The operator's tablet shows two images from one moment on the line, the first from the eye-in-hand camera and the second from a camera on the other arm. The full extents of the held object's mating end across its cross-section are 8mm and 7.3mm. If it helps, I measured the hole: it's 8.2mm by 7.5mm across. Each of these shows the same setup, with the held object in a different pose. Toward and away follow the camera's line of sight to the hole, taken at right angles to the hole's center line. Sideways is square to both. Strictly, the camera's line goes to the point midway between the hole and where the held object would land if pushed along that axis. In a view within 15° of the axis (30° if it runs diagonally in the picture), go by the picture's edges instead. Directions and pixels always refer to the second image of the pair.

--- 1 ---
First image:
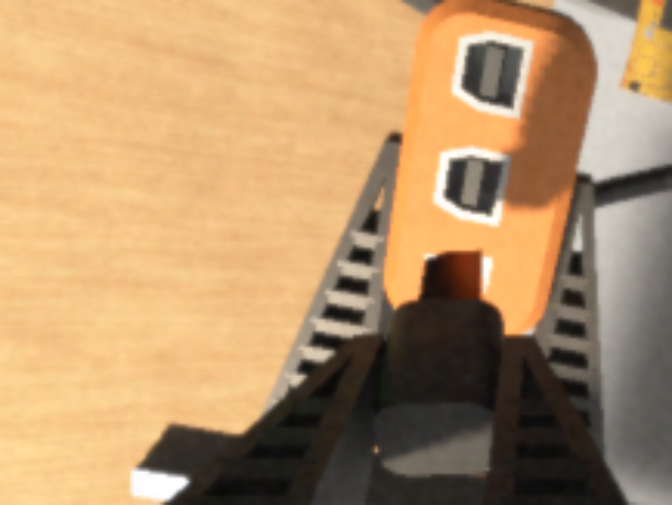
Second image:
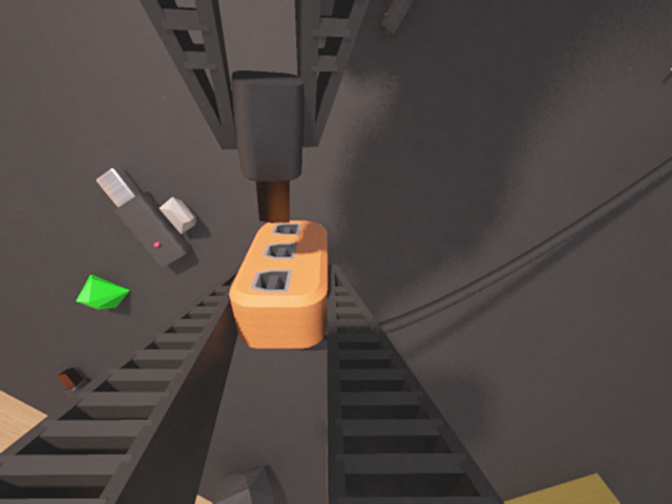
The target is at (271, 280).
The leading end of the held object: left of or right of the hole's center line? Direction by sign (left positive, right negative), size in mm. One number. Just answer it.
-2.2

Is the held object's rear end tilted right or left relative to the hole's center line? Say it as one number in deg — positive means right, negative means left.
+2

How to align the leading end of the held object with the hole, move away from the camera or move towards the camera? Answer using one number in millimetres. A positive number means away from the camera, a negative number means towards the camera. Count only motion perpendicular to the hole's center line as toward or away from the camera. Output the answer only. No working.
-7.0

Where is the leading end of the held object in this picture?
(273, 214)

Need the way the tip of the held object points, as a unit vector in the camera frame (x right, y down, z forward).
[-0.09, 0.72, 0.69]

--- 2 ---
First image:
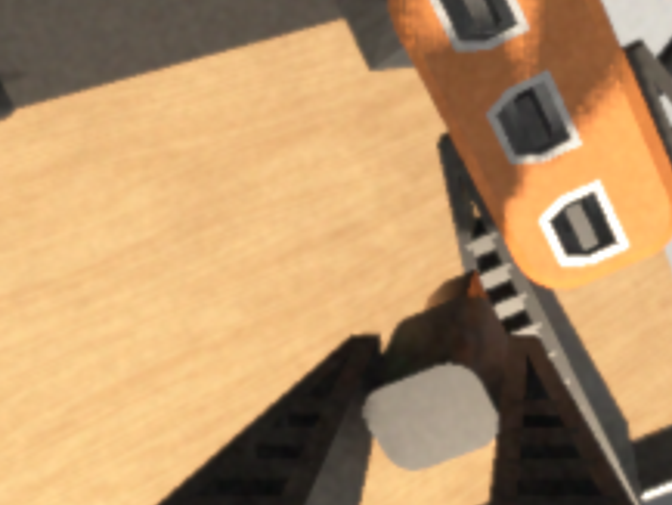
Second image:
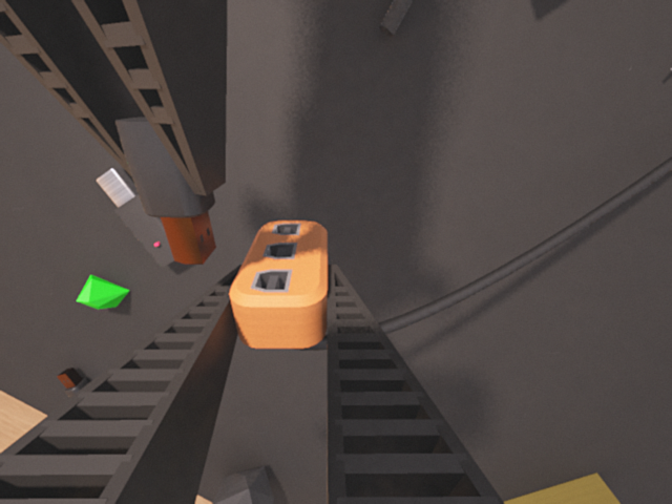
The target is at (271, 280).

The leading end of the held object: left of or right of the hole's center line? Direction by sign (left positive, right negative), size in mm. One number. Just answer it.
+16.7

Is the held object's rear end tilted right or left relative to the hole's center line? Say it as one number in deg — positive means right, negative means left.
0

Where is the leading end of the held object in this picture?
(195, 256)

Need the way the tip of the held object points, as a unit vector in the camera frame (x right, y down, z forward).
[-0.01, 0.86, 0.51]

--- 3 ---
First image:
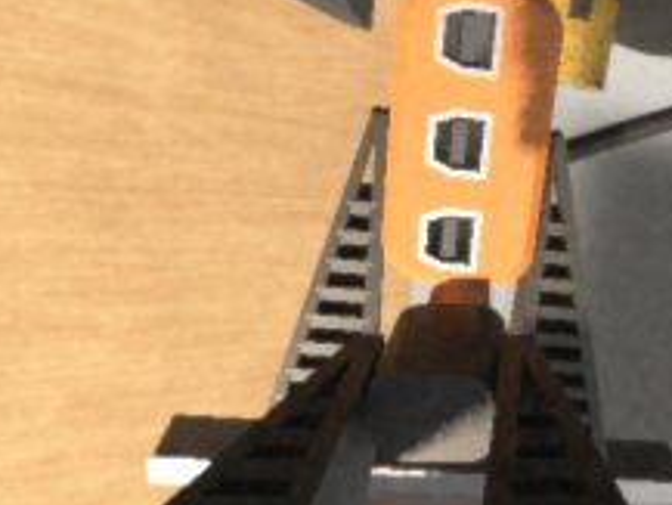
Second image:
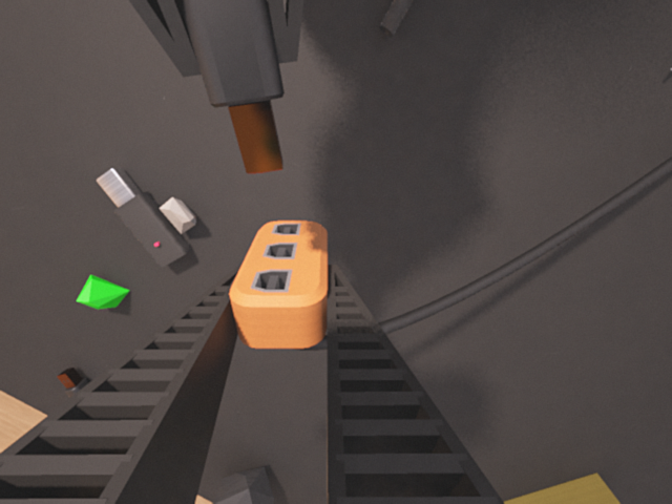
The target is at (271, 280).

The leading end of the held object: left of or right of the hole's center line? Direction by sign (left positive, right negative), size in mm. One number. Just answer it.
-1.4

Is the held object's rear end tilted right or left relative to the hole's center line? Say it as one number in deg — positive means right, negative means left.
-8

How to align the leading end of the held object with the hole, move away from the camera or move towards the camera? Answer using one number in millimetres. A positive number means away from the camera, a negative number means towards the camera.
+0.4

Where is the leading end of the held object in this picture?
(265, 167)

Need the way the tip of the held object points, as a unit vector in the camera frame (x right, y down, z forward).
[0.12, 0.83, 0.54]

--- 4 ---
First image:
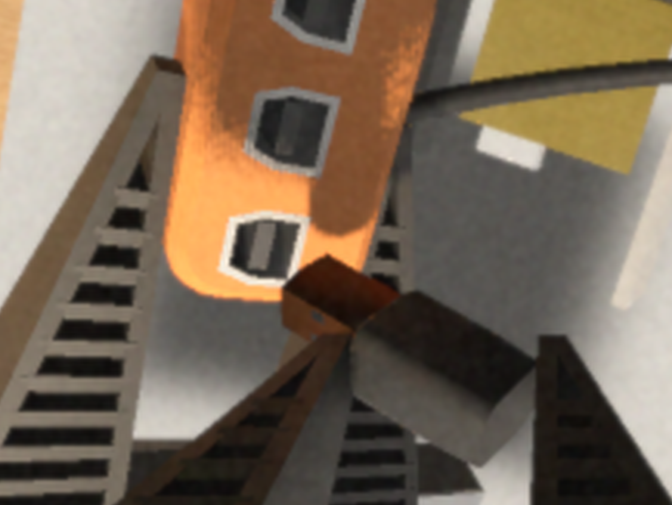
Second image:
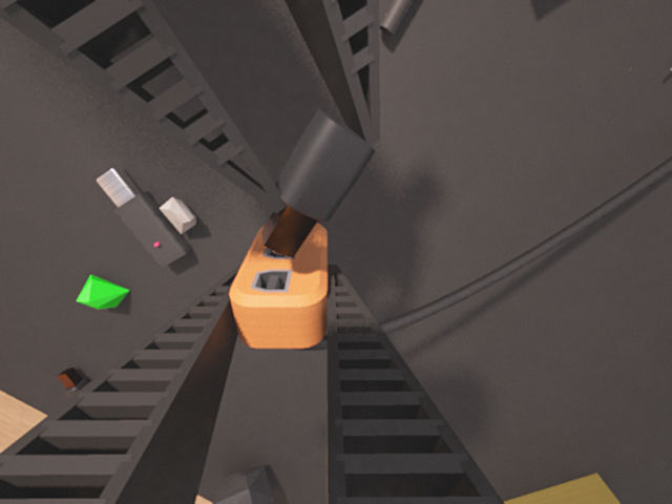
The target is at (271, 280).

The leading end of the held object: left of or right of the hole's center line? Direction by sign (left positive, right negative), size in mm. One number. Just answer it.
-2.0

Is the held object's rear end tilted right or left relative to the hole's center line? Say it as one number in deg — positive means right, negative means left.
+32

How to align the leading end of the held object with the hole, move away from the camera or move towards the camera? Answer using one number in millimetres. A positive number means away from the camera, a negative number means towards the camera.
+0.6

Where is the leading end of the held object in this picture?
(276, 244)

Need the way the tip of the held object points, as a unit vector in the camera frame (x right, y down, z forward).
[-0.54, 0.72, 0.43]

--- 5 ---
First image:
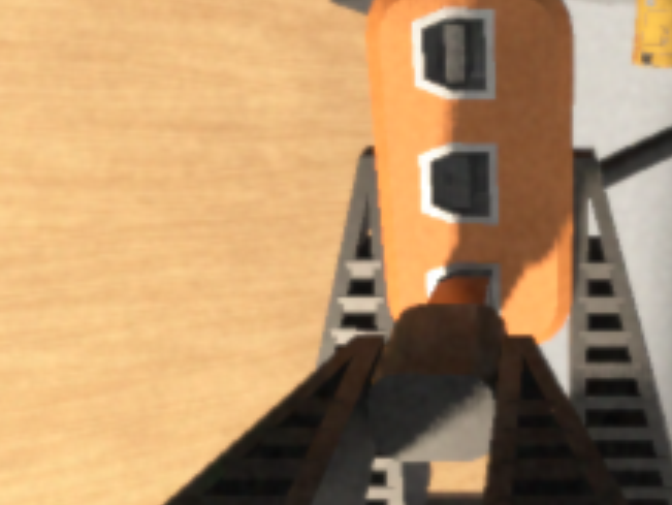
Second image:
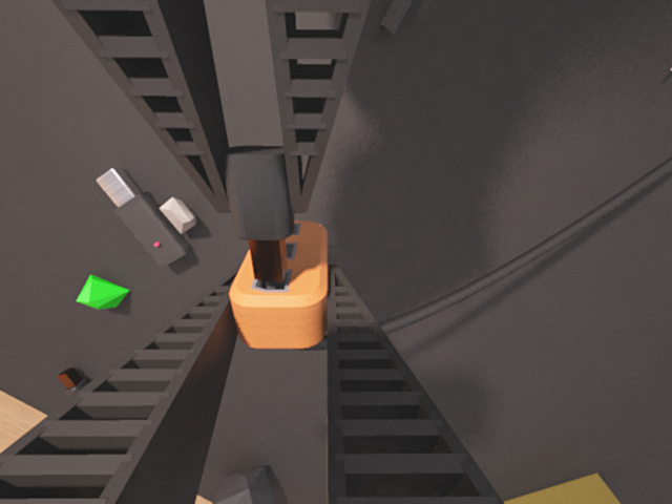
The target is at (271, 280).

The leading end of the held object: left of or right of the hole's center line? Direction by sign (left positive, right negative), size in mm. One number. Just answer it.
0.0

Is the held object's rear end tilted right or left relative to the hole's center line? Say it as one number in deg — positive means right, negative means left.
0

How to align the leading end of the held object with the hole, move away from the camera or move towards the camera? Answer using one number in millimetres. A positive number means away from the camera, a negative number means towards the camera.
0.0

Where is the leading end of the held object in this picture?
(271, 273)

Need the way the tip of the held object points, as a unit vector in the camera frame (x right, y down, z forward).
[-0.01, 0.86, 0.51]

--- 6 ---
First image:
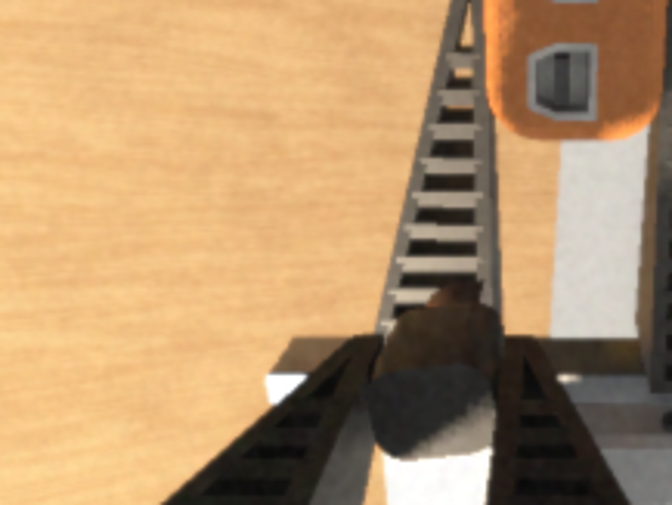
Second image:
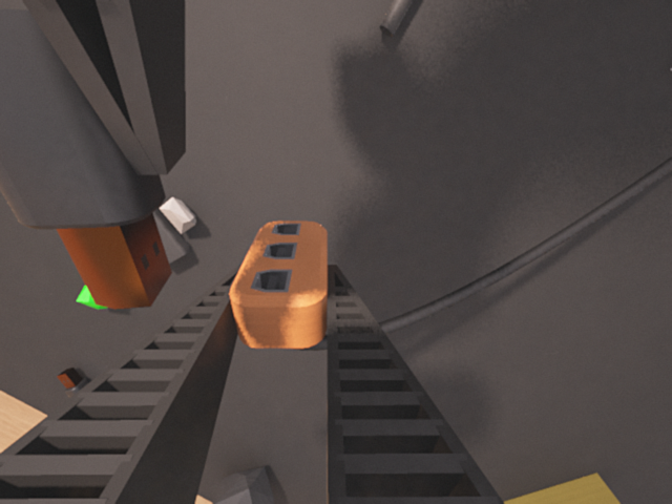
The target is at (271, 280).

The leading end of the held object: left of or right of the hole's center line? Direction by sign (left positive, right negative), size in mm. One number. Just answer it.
+23.1

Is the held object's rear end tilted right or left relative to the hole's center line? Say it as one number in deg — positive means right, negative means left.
+1

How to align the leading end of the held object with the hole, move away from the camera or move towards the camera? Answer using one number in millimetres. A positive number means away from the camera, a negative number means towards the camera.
+19.6

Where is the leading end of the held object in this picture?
(135, 291)

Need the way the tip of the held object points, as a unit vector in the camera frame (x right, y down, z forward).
[-0.01, 0.86, 0.51]
